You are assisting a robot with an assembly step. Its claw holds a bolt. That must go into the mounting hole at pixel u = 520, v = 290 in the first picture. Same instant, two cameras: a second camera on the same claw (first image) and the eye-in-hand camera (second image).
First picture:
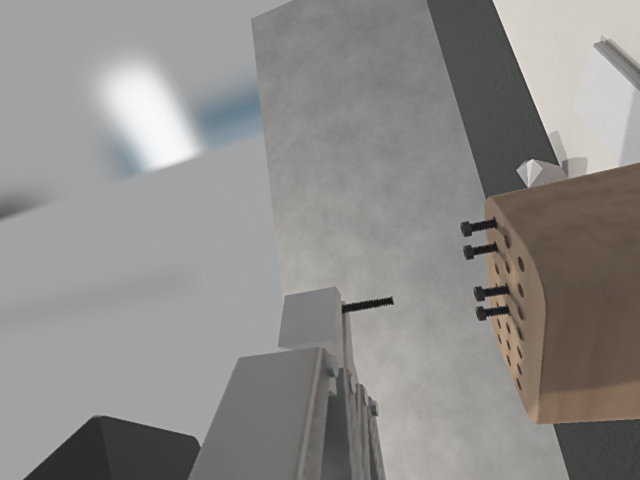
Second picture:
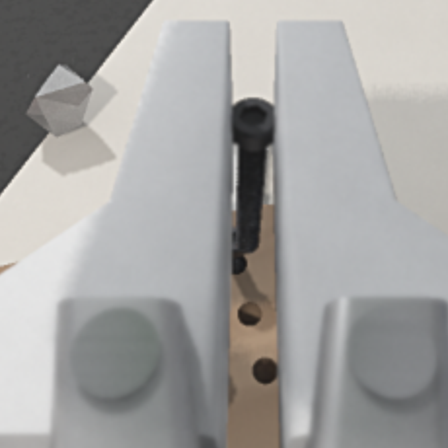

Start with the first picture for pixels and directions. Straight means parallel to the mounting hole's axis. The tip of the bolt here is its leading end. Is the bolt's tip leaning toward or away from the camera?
It's leaning away from the camera.
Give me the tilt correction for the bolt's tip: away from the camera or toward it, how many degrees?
Toward the camera, 2°
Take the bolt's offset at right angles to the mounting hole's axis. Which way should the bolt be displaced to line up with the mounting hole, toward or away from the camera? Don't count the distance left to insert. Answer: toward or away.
toward
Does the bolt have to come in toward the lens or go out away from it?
in
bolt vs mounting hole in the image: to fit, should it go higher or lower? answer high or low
low
